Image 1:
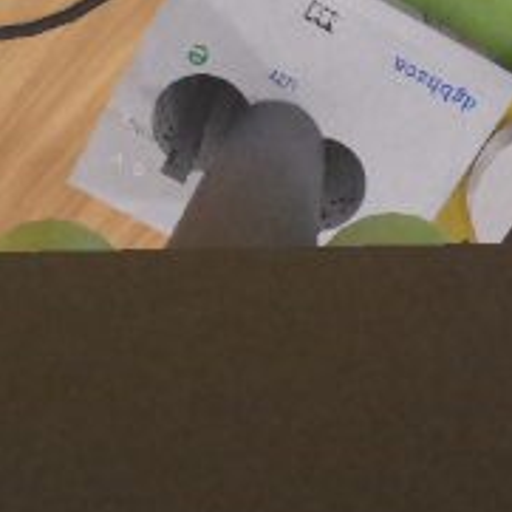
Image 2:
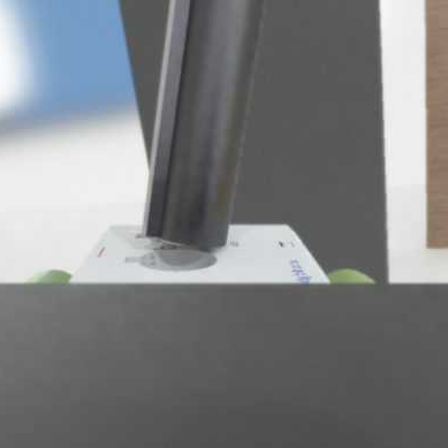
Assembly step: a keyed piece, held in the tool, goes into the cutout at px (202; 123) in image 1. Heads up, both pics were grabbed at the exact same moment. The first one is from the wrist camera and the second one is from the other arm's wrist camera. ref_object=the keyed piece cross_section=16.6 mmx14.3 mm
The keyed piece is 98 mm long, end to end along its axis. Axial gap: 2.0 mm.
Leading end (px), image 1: [273, 150]
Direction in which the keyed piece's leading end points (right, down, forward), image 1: [0.12, -0.22, 0.97]
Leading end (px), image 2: [190, 238]
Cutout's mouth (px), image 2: [180, 235]
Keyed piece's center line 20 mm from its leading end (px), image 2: [205, 134]
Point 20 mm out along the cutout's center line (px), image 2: [179, 140]
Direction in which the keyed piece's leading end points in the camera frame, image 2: [-0.15, 0.96, 0.24]
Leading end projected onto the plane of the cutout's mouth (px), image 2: [190, 248]
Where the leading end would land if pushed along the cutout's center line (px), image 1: [274, 145]
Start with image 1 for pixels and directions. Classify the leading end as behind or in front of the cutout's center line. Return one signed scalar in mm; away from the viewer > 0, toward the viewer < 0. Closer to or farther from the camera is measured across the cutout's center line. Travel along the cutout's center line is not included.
0
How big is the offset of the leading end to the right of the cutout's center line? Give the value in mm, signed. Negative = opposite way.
11
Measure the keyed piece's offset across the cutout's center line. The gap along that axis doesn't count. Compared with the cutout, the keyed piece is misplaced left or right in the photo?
Right
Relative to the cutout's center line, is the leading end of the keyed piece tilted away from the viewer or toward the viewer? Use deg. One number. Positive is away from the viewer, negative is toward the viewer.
9
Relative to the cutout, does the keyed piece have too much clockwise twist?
No.
